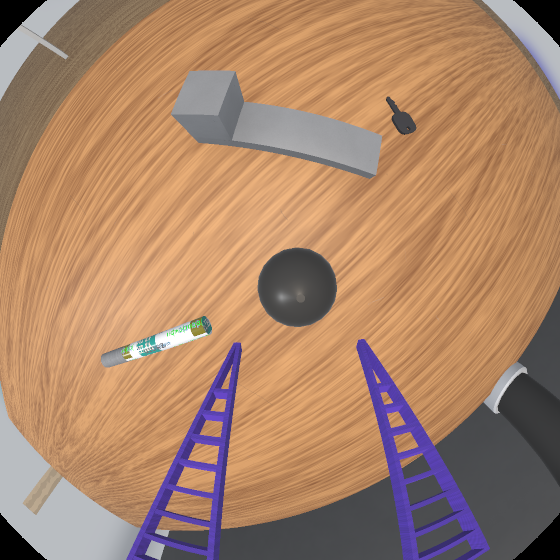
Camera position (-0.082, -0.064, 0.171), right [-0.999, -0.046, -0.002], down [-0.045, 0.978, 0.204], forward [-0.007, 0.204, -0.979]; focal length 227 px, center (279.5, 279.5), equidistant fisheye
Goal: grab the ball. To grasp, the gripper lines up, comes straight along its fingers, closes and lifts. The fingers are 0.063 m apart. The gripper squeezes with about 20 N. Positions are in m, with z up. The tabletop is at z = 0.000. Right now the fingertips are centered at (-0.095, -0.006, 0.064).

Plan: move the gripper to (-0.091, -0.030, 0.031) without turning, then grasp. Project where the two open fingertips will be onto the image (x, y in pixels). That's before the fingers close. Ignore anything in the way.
(243, 288) and (340, 287)

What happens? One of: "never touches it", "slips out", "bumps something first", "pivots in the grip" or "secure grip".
secure grip
